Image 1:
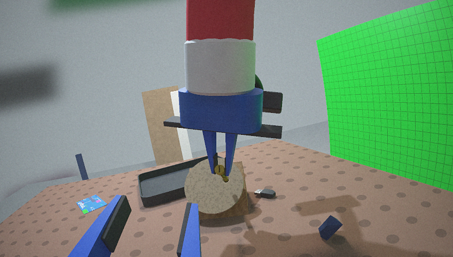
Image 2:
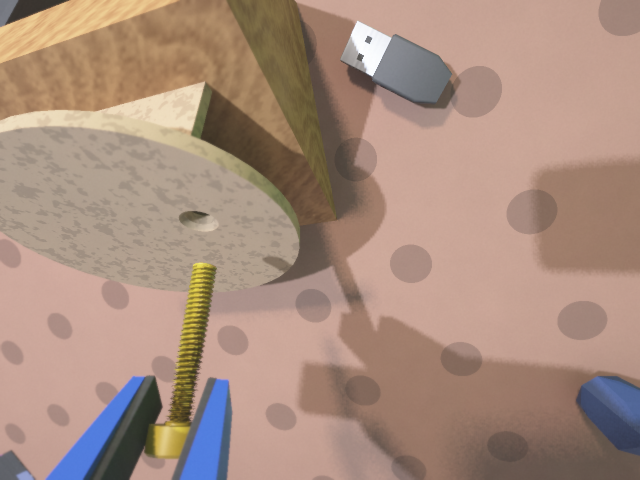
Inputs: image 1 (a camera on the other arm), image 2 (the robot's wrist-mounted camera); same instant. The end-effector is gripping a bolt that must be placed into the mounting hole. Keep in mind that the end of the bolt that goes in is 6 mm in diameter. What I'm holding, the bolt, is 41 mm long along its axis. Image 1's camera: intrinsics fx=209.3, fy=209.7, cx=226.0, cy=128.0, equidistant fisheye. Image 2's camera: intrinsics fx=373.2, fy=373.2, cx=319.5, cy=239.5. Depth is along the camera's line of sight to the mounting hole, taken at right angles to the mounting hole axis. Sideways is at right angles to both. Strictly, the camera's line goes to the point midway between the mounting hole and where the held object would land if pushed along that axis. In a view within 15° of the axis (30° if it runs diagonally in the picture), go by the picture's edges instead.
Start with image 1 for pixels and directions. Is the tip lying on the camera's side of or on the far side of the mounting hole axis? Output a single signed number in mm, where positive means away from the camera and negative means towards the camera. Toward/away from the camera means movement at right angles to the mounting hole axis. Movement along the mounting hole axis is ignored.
-4
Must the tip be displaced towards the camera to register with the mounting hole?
no
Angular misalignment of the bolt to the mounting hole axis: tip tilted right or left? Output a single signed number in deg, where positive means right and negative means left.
3
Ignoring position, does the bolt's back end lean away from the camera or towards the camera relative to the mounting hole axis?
towards
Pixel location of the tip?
[226, 179]
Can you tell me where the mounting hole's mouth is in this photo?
[226, 179]
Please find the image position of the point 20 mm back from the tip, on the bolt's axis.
[223, 174]
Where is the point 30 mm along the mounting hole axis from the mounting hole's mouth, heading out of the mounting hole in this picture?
[222, 170]
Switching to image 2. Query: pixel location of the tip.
[205, 266]
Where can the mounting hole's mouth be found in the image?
[198, 221]
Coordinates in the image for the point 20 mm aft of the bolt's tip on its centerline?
[191, 349]
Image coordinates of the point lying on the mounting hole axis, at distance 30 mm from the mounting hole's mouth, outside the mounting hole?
[172, 340]
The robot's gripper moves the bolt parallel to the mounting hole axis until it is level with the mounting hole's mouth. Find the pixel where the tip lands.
[212, 229]
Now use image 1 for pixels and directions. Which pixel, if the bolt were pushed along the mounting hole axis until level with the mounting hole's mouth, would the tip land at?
[227, 182]
